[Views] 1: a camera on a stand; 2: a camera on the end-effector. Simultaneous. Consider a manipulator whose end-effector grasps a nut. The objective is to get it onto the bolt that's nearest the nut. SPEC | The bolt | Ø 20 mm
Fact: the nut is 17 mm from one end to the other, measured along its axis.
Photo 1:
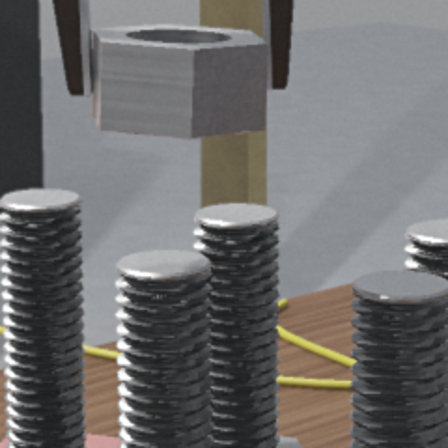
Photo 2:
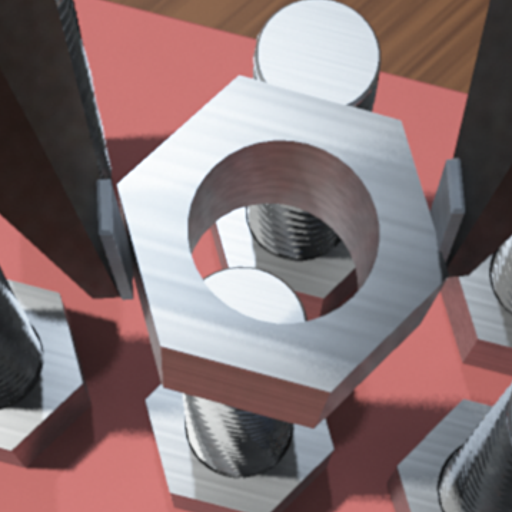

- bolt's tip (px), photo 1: [163, 261]
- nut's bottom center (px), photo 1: [176, 121]
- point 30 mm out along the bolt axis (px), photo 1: [162, 115]
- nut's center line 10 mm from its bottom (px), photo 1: [177, 71]
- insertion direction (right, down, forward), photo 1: [0.00, 0.98, 0.17]
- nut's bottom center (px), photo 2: [272, 284]
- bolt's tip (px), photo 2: [242, 328]
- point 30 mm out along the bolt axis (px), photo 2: [244, 251]
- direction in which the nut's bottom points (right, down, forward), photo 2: [-0.07, 0.18, 0.98]
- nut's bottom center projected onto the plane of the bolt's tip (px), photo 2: [265, 355]
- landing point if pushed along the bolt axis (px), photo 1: [177, 267]
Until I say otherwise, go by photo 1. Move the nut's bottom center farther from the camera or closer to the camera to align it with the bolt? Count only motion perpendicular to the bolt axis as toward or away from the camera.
farther
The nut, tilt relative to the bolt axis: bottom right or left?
left
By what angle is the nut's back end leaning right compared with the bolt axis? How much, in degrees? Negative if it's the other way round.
2
